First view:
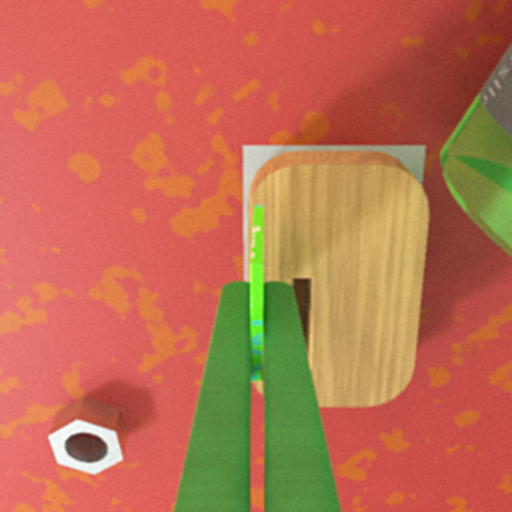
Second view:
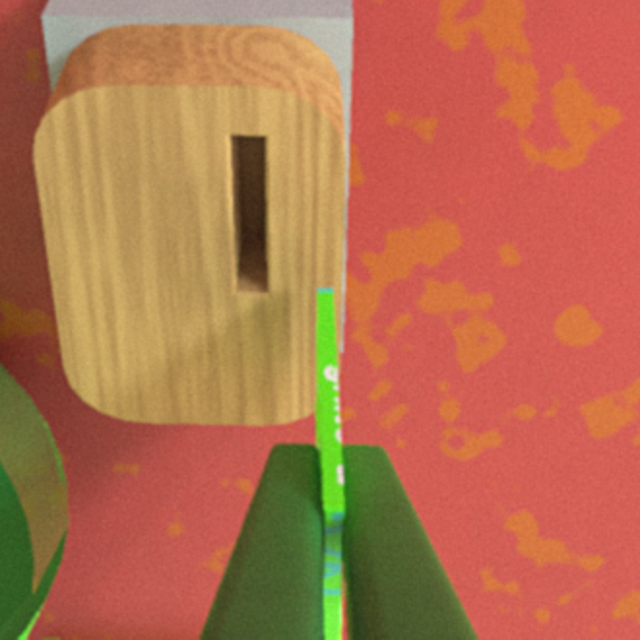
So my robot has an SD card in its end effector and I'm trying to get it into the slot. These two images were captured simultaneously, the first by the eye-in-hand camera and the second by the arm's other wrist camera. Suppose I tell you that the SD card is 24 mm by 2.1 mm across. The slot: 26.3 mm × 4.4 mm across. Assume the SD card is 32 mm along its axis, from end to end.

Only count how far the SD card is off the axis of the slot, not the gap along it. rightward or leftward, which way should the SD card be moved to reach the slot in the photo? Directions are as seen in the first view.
rightward
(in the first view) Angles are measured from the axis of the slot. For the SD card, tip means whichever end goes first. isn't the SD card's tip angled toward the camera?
yes
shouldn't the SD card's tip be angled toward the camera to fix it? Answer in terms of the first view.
no
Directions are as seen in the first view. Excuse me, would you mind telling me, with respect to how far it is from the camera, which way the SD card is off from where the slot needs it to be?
Too near the camera
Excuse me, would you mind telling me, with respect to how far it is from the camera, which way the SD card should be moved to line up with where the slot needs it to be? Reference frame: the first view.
Farther from the camera
